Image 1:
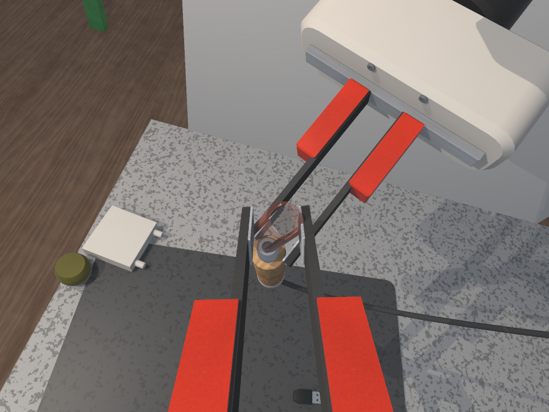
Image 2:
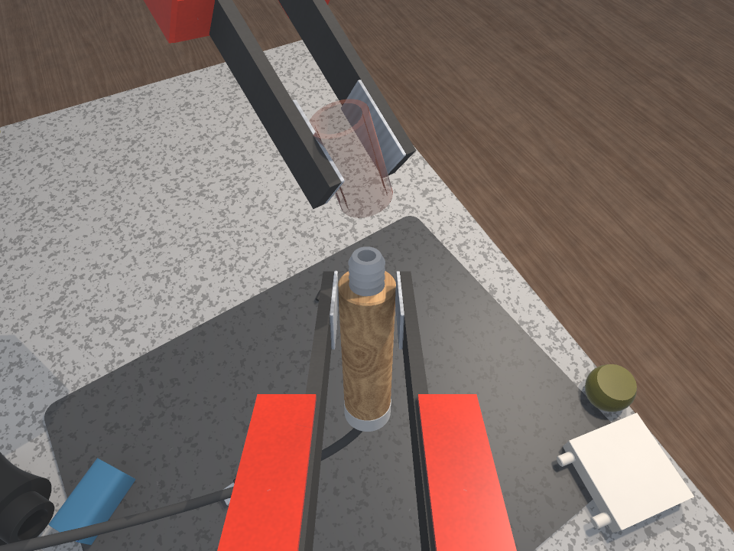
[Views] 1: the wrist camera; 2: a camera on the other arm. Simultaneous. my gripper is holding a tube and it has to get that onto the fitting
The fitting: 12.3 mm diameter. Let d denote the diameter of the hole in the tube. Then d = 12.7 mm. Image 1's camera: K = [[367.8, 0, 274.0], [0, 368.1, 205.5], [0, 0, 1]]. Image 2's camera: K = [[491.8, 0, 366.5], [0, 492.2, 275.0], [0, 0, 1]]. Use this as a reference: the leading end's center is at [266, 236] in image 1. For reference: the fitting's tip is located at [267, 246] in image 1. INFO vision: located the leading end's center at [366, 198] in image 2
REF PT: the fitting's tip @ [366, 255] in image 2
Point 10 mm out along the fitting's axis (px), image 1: [267, 242]
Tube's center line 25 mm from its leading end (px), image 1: [282, 222]
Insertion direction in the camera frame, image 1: [0.01, 0.34, 0.94]
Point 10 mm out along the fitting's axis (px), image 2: [366, 230]
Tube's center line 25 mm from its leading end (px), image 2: [342, 129]
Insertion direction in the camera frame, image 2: [0.00, 0.76, 0.66]
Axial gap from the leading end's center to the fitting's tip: 22 mm
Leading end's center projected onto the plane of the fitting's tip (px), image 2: [366, 255]
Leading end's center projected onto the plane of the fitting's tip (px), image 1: [267, 246]
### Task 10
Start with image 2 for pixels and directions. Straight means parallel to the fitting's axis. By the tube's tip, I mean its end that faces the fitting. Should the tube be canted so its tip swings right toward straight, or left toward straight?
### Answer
Left
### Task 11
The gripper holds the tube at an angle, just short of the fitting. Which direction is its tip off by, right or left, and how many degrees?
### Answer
Right, 14 degrees
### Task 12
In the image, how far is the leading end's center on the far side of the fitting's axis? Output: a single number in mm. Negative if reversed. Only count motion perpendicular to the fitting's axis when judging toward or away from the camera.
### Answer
0
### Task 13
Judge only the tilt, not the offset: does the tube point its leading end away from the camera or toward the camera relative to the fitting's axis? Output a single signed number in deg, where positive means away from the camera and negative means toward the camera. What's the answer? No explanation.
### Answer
+10
